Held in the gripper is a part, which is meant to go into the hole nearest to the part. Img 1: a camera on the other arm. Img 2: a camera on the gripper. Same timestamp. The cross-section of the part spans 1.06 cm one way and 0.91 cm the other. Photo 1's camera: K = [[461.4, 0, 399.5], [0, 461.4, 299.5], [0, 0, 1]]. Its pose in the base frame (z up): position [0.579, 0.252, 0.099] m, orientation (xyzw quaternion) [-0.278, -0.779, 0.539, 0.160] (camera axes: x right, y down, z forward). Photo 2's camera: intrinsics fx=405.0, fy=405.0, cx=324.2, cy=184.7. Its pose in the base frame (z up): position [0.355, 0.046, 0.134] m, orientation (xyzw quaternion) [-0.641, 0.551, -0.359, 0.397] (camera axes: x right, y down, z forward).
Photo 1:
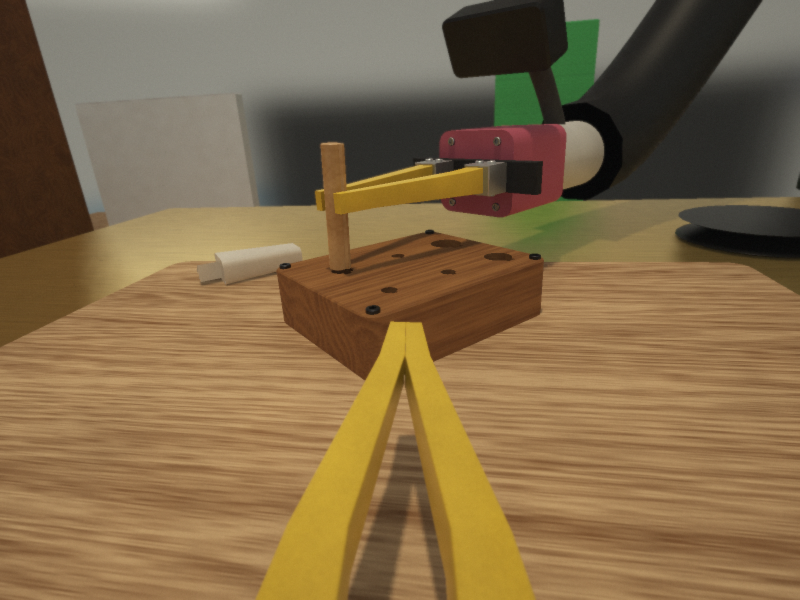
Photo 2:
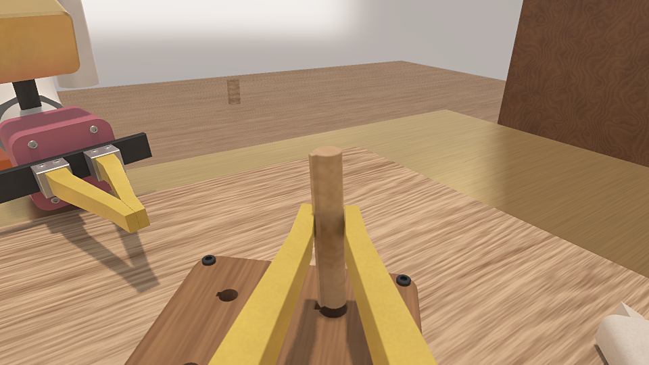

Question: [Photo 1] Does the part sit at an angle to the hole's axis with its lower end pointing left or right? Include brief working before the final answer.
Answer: Lower end at (339, 267)
50 mm back along its center line: (332, 164)
If it were straight, that would be at (328, 163)
The difference has a component of 3.6 px right
At about 2.2 px/mm, that's 3.6 / 2.2 = 1.6 mm
Its rear end leans asin(1.6 / 50) = 2° that way, so its lower end points left
Final answer: left
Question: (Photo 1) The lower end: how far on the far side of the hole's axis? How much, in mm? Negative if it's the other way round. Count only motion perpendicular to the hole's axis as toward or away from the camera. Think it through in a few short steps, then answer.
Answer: Photo 1: lower end at (339, 267), hole at (342, 270)
Photo 2: lower end at (334, 300), hole at (332, 307)
Let g be the gap along the axis, d the offset away from photo 1's camera, and s the offset to the right in photo 1
s ≈ -1.5 mm
In photo 1 it looks 1.6 mm out along the axis: 0.95 g + 0.3 d = 1.6
In photo 2 it looks 0.4 mm across the axis (right is positive): 0.83 d - 0.56 s = 0.4
Solving: g = 1.9 mm, d = -0.5 mm
Final answer: -0.5
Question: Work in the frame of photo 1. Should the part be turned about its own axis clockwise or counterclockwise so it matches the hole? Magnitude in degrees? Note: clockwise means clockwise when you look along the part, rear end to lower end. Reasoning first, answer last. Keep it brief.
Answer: Across its lower end, its midline runs from (329, 266) to (348, 268)
Matched to the hole, that would run from (333, 264) to (344, 270)
So it's rolled about 34° counterclockwise
Final answer: 34° clockwise
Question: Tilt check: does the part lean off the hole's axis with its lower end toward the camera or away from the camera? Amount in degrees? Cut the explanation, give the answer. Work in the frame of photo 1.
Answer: 3° away
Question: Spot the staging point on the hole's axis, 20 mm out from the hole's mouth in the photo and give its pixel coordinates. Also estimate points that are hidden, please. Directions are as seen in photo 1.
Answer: (338, 231)
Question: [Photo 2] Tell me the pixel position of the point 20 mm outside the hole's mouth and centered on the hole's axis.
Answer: (334, 262)
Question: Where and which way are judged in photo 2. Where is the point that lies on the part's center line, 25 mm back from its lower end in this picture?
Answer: (331, 243)
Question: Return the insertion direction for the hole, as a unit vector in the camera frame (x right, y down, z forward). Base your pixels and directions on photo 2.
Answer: [-0.02, 0.90, 0.43]
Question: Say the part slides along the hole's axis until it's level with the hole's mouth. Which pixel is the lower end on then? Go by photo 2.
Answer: (334, 304)
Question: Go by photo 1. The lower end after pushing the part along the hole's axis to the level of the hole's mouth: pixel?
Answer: (339, 270)
